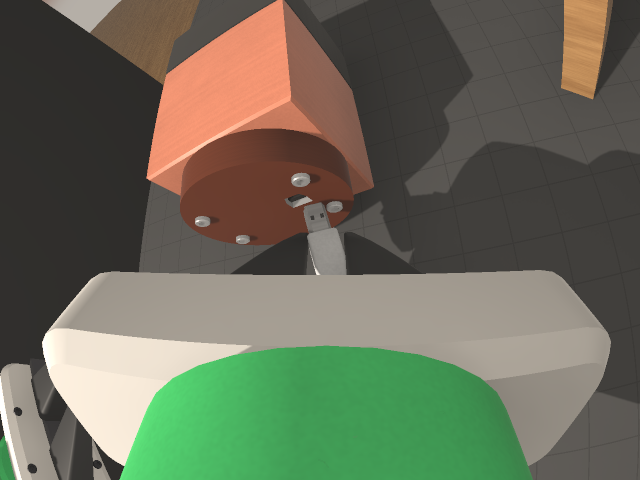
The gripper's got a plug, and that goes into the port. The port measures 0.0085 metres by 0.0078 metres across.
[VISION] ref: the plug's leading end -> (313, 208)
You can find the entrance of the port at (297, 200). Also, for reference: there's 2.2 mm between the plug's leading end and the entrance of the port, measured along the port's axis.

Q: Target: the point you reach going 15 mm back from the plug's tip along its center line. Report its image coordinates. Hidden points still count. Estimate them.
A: (324, 243)
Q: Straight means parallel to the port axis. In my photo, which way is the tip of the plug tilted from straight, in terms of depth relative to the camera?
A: Away from the camera
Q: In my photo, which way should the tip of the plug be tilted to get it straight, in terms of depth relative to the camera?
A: Toward the camera
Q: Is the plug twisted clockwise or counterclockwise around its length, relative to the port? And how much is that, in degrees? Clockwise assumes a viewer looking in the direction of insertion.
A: 27.5° clockwise
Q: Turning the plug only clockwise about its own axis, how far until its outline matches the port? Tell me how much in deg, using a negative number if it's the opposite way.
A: -27.5
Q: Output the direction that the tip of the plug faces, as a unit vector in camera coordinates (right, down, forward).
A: [-0.25, -0.86, 0.44]
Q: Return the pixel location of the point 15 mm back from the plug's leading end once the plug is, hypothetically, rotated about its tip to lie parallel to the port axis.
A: (318, 246)
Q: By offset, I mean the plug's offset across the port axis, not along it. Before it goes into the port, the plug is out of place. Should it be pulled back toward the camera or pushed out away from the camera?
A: Pulled back
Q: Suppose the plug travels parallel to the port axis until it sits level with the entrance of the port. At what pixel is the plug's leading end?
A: (313, 203)
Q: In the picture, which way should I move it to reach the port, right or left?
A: left
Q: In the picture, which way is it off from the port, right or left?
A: right
